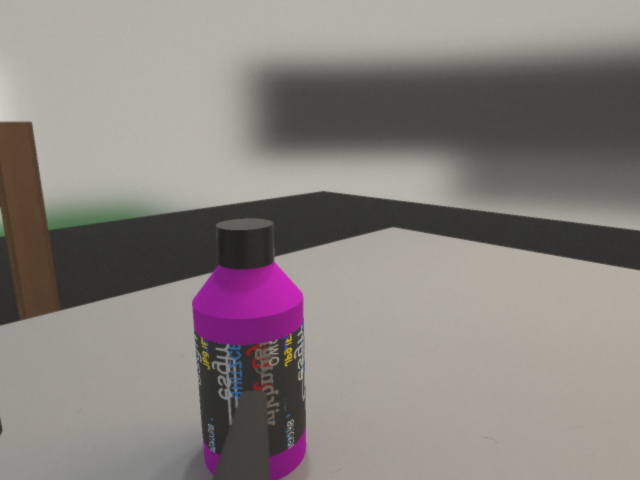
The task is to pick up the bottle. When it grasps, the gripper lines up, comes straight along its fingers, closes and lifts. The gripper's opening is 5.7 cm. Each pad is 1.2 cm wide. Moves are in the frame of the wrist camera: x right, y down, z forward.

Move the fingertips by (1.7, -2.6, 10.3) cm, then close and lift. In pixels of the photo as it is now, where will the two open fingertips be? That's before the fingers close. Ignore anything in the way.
(190, 273) and (315, 271)

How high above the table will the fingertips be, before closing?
11.0 cm

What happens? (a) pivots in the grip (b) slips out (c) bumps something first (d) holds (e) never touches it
e

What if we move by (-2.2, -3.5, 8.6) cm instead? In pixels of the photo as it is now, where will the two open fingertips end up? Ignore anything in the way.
(86, 254) and (222, 252)
